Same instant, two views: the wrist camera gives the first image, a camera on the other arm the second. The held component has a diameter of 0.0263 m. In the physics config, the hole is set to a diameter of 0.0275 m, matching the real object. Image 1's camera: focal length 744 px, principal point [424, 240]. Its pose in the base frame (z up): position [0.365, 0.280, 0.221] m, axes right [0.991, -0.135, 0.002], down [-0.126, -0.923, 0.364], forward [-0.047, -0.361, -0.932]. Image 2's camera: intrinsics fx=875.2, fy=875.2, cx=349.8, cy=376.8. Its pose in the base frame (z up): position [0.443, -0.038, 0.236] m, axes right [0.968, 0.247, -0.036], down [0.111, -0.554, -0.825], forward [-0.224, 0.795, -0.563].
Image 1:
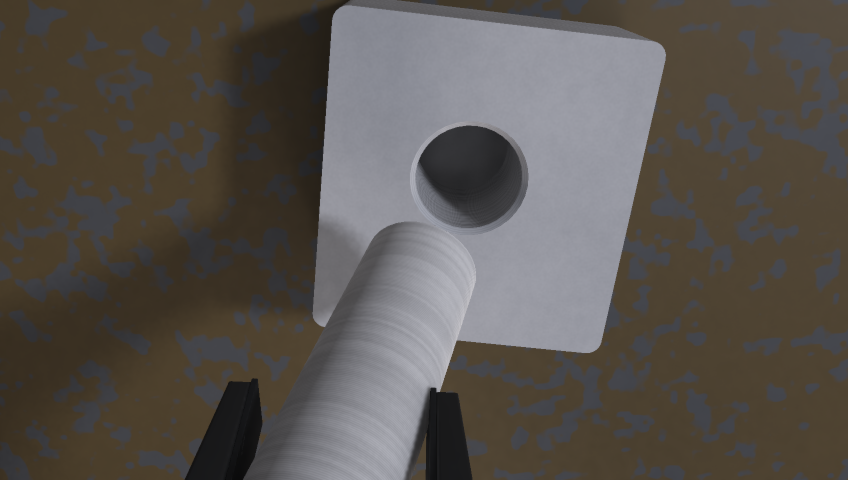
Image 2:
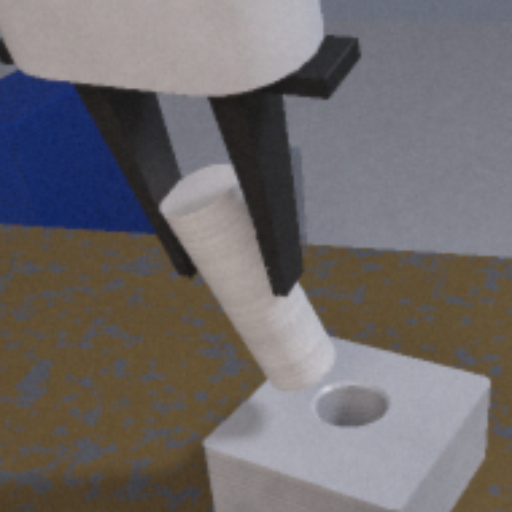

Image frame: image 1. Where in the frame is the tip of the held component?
[420, 268]
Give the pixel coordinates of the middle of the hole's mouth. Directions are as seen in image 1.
[469, 179]
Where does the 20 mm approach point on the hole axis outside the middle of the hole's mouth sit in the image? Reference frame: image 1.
[474, 204]
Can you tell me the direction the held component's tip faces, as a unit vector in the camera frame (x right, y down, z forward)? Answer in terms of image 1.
[0.26, -0.58, 0.77]
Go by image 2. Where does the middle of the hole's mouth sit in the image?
[350, 403]
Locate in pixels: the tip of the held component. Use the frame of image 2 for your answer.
[302, 364]
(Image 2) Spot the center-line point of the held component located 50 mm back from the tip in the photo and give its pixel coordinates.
[239, 259]
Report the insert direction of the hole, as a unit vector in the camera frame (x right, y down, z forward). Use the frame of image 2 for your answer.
[0.04, 0.83, 0.56]
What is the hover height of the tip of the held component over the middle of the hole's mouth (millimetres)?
23.9 mm
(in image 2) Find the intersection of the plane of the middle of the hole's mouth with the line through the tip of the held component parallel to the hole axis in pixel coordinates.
[306, 417]
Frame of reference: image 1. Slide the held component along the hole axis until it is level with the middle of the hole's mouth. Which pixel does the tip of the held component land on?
[421, 231]
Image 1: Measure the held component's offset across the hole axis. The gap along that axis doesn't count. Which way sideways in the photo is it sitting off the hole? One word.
left
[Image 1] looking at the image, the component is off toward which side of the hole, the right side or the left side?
the left side
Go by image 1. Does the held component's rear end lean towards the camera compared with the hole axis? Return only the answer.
no
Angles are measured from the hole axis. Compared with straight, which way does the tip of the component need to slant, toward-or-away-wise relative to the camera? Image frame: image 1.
Away from the camera
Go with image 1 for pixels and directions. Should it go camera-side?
Yes.
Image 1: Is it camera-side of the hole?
No.
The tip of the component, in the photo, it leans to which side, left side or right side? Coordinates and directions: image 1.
right
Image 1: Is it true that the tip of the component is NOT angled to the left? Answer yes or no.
yes
